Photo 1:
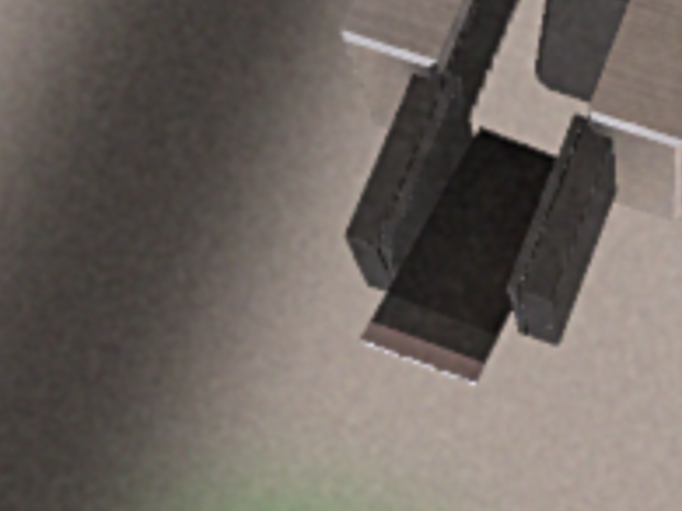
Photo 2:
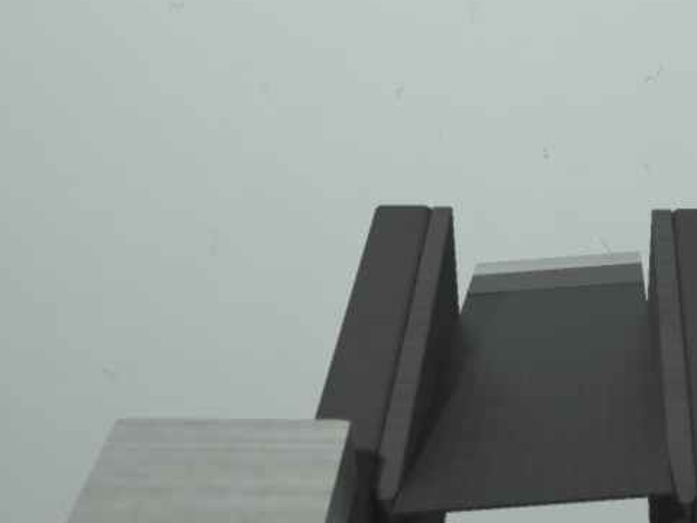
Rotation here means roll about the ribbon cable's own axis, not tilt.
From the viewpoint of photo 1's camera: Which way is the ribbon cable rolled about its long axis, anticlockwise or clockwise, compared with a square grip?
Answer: clockwise
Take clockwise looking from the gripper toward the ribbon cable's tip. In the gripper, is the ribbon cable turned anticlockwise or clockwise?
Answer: anticlockwise
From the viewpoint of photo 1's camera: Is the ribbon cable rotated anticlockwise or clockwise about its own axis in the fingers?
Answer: clockwise
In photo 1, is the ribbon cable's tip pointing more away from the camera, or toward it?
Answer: toward
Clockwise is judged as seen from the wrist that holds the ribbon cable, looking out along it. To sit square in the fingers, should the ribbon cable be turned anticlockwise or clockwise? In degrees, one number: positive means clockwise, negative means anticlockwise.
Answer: 5
